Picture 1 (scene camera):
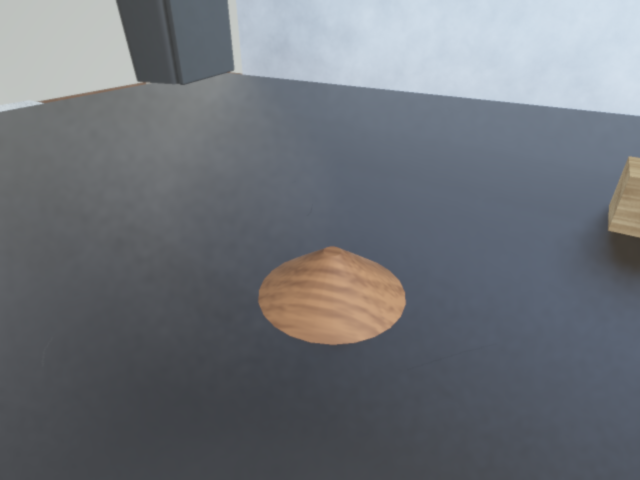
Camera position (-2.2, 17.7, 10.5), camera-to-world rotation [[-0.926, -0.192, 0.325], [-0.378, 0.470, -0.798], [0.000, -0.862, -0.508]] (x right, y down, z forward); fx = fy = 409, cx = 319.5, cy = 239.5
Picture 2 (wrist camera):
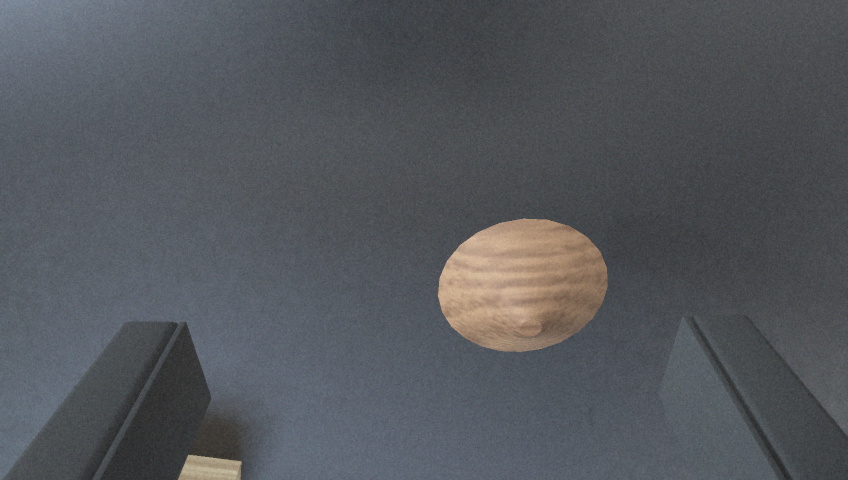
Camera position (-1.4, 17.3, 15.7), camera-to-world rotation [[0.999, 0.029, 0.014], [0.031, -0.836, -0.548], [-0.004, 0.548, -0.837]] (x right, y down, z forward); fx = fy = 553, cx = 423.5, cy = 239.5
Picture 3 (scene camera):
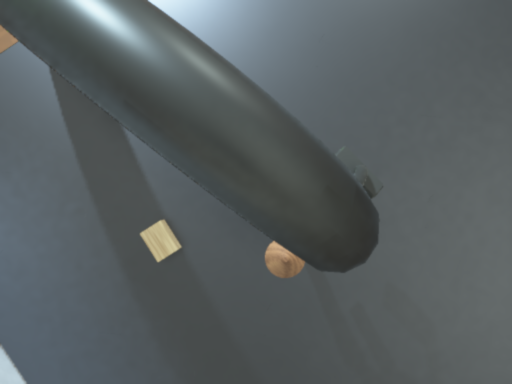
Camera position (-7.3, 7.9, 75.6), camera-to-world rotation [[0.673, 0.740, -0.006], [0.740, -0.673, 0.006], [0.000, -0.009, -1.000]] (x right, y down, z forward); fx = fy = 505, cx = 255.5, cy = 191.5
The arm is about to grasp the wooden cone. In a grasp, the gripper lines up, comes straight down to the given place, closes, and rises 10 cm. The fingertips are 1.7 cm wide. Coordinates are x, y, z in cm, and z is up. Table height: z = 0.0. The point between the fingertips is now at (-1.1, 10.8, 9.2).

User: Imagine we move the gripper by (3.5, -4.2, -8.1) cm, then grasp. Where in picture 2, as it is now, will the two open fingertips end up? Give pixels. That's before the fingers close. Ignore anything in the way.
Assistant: (416, 275) and (648, 272)

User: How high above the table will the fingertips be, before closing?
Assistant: 1.1 cm

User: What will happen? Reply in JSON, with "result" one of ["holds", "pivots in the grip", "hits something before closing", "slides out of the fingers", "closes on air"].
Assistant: {"result": "slides out of the fingers"}

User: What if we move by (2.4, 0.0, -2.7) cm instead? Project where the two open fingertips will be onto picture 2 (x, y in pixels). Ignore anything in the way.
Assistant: (365, 268) and (740, 263)

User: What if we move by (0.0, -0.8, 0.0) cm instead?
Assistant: (208, 392) and (657, 388)

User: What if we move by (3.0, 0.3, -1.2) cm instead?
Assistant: (390, 303) and (820, 298)
